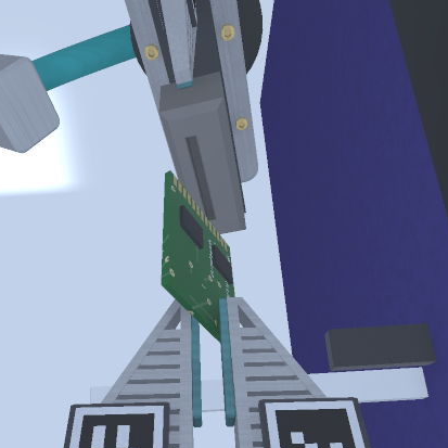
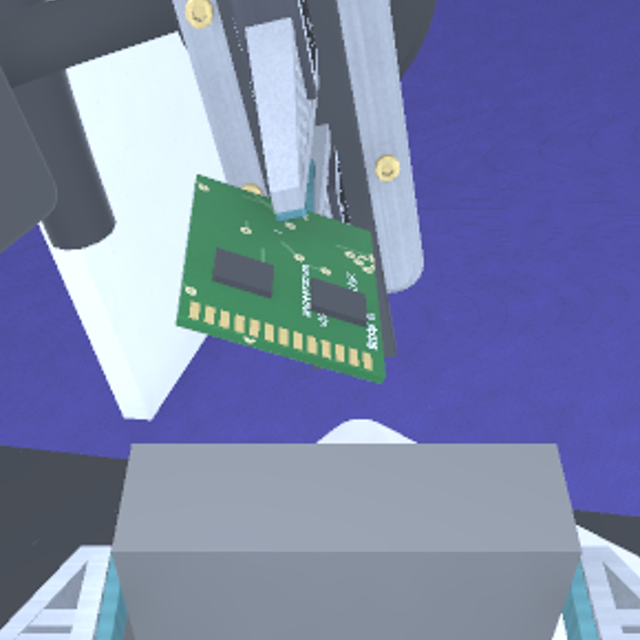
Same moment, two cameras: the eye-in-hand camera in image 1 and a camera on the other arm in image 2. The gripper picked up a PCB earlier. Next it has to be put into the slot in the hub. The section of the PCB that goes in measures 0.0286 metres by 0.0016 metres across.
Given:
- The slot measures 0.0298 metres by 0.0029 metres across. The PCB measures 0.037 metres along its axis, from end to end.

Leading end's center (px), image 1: x=199, y=212
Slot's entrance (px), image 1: x=202, y=182
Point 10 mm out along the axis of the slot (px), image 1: x=203, y=203
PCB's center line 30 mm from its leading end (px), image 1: x=204, y=298
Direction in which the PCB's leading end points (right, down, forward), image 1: [-0.03, -0.78, 0.63]
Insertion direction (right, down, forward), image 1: [-0.02, -0.79, 0.61]
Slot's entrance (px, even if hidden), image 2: x=342, y=476
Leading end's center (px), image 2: x=283, y=352
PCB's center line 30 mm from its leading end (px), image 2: x=284, y=232
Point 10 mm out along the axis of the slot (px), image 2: x=340, y=419
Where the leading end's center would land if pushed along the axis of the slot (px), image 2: x=278, y=479
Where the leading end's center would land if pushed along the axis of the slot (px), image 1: x=197, y=161

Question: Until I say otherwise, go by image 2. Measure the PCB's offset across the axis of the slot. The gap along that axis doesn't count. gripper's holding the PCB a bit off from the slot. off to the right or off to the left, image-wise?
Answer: to the left

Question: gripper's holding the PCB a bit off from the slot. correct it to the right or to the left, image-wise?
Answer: to the right

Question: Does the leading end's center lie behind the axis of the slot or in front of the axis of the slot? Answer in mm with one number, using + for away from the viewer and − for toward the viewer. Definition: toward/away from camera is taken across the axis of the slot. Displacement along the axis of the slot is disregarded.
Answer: 0.4

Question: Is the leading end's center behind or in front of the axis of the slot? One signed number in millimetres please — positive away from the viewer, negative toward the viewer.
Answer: 0.4

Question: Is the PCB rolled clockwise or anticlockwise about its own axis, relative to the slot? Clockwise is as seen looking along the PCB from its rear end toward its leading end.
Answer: Anticlockwise

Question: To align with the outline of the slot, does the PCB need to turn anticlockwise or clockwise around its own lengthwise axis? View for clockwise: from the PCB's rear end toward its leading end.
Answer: Clockwise

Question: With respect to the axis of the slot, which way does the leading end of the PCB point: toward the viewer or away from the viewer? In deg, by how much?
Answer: Toward, 0.6°

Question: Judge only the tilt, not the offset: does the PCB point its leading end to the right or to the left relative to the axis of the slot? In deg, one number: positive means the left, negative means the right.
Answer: -1.1

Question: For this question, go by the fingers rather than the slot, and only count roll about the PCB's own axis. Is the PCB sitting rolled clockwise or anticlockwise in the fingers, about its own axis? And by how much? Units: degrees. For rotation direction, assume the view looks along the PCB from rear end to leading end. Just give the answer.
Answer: Anticlockwise, 31.8°

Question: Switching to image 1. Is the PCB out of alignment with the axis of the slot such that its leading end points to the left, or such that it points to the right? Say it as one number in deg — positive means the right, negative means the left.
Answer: -0.4
